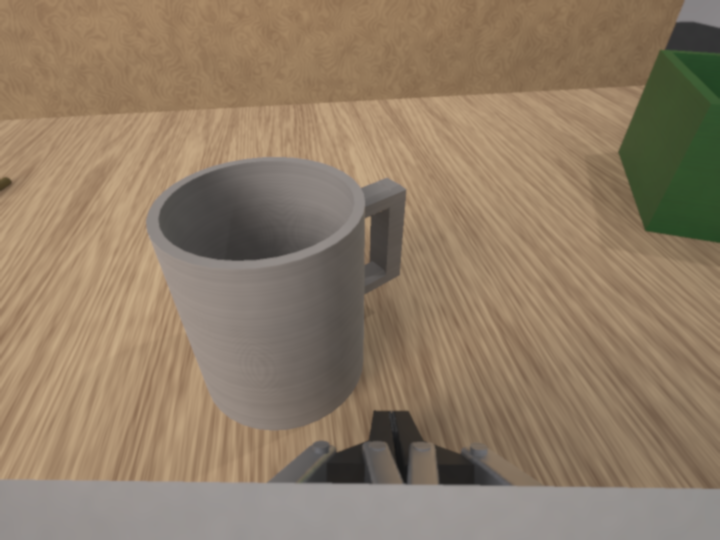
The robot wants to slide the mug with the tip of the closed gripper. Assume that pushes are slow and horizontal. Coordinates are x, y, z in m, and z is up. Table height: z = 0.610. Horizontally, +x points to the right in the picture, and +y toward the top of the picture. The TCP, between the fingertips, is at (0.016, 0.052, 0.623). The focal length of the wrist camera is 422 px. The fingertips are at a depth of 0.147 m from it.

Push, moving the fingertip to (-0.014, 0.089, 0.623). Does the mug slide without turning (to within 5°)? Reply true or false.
true

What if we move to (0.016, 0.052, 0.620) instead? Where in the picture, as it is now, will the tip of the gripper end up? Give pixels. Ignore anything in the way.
(390, 442)

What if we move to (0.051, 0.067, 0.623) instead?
(481, 400)

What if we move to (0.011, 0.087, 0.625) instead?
(374, 354)
